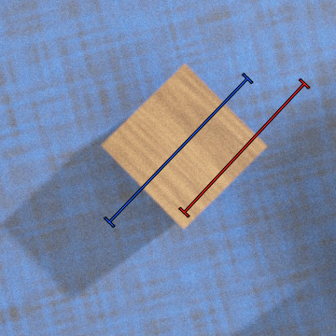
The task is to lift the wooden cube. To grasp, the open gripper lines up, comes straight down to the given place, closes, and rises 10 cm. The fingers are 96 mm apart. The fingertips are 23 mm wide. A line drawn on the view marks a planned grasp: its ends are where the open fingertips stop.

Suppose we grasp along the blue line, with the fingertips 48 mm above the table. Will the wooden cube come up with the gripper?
Yes
